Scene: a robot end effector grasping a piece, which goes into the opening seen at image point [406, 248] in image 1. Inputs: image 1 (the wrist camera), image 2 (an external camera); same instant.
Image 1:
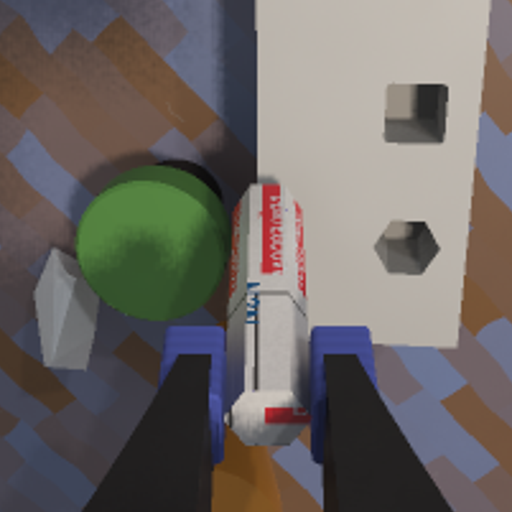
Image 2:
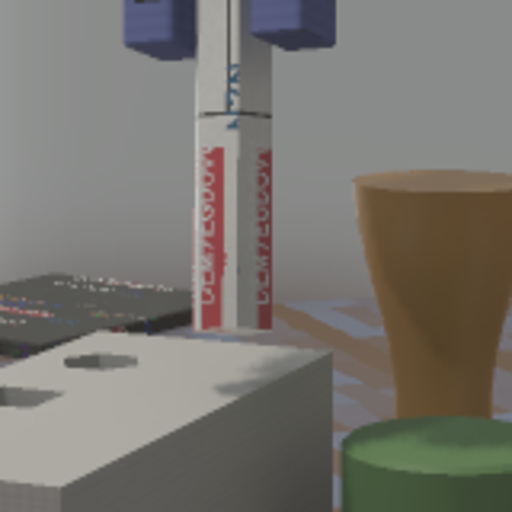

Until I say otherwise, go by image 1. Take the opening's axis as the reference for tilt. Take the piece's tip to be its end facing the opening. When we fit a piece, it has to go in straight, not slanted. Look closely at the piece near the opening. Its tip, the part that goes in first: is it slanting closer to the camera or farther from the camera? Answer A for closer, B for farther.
A
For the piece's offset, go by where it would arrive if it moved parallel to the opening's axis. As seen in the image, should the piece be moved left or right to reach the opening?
Right
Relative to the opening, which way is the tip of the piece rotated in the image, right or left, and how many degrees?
Left, 6 degrees
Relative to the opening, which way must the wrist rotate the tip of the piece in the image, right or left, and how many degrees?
Right, 6 degrees
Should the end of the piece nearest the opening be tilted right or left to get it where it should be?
right
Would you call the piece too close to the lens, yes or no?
Yes
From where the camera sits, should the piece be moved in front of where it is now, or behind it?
behind
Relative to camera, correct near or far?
Far
